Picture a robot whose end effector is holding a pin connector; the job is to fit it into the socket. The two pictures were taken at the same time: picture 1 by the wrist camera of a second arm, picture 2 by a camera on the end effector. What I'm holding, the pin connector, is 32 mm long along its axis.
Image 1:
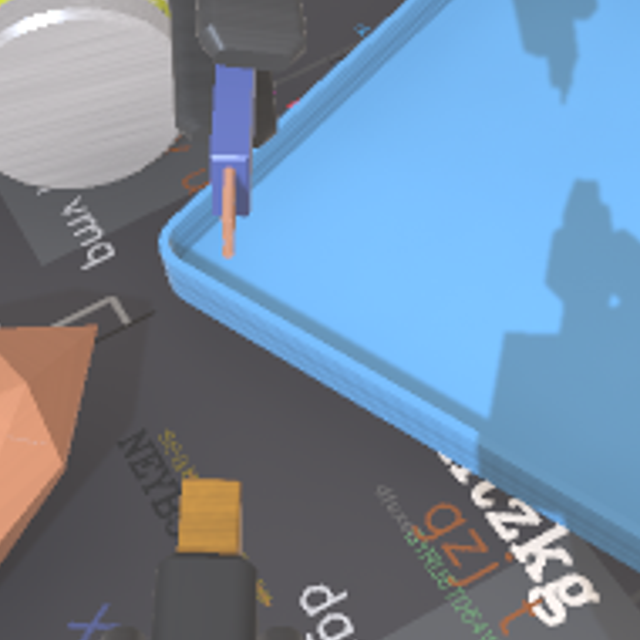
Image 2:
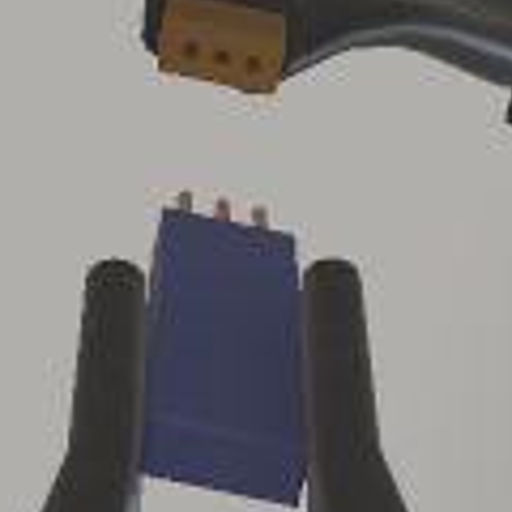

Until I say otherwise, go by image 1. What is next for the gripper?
It's lined up and straight, so slide it straight in.
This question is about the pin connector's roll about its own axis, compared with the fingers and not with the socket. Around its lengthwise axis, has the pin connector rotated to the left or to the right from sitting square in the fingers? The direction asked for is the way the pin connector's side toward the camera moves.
left
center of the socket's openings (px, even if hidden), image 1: [213, 508]
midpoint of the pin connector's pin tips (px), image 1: [227, 237]
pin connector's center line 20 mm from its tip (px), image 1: [236, 79]
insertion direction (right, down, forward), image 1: [-0.05, 0.73, -0.69]
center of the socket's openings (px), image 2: [221, 58]
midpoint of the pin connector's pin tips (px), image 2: [222, 205]
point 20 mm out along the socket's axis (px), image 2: [222, 159]
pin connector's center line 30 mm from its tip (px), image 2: [224, 445]
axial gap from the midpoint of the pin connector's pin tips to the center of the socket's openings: 27.6 mm
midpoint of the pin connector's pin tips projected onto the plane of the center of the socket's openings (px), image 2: [221, 58]
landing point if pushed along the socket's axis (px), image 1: [213, 508]
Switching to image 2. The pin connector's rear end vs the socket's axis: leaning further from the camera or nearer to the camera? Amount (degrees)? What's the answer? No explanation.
nearer, 0.1°
